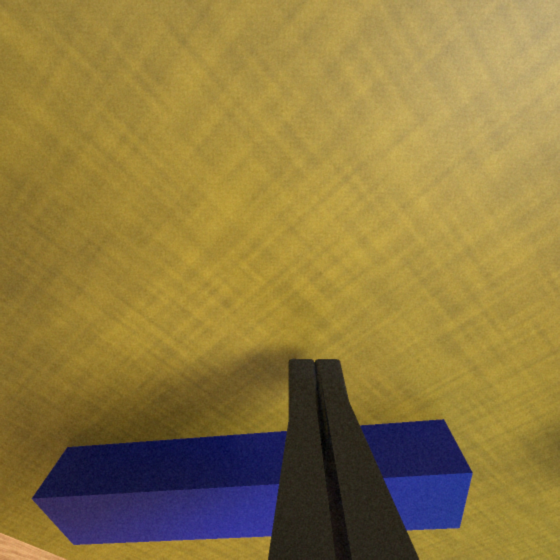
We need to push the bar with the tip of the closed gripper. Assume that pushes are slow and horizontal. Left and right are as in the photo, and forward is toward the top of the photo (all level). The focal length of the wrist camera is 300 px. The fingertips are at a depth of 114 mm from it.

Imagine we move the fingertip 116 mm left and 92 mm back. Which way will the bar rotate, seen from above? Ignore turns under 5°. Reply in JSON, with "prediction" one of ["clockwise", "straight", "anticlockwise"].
{"prediction": "anticlockwise"}
